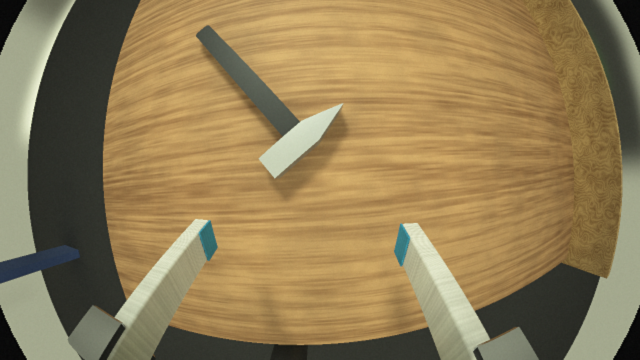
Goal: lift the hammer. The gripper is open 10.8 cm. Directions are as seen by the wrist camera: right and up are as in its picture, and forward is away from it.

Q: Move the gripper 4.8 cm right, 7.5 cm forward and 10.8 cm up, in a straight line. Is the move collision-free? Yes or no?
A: No

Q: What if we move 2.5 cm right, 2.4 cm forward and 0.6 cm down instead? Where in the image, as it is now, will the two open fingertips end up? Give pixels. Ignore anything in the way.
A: (263, 236) and (417, 235)

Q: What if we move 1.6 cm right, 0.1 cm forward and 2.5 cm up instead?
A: (237, 193) and (423, 194)

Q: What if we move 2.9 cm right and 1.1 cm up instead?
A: (259, 218) and (440, 217)

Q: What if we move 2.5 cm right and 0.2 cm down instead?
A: (252, 239) and (432, 237)
